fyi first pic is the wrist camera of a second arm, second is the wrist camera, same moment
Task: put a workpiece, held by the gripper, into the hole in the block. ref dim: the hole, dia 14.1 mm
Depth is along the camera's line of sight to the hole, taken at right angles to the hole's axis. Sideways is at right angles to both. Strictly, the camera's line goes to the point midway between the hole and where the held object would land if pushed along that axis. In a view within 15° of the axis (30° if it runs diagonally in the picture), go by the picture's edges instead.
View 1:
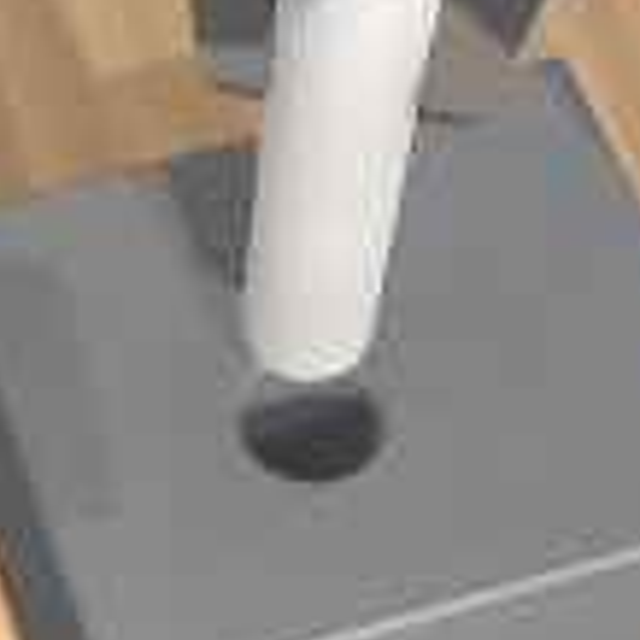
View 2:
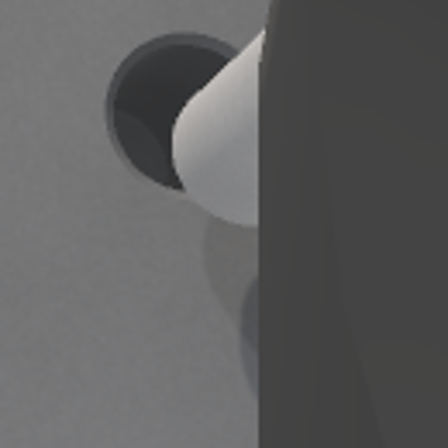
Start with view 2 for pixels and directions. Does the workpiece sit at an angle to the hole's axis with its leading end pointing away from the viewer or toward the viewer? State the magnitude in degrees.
3 deg toward
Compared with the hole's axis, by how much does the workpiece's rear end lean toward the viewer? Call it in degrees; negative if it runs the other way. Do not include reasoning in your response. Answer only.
-3
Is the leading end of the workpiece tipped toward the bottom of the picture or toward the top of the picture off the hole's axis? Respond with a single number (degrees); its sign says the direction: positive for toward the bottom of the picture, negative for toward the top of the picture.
4
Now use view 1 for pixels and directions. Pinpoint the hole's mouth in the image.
[309, 415]
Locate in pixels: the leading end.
[305, 328]
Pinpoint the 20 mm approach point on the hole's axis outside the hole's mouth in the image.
[329, 312]
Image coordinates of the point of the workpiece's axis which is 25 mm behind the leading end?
[325, 207]
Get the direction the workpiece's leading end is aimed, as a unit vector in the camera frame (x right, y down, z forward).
[0.03, 0.45, 0.89]
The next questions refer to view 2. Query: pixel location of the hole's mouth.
[190, 115]
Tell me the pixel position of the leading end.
[241, 156]
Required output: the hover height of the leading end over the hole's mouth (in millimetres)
8
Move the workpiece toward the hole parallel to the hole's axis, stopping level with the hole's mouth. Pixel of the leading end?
[214, 169]
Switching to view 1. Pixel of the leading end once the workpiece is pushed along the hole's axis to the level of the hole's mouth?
[298, 371]
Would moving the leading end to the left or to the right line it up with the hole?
right
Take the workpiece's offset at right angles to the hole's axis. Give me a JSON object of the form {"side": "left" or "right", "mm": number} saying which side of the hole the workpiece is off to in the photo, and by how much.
{"side": "left", "mm": 2}
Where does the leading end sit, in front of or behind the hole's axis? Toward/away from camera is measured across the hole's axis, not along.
behind
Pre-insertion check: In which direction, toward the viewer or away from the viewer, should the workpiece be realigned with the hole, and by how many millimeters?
Toward the viewer, 5 mm
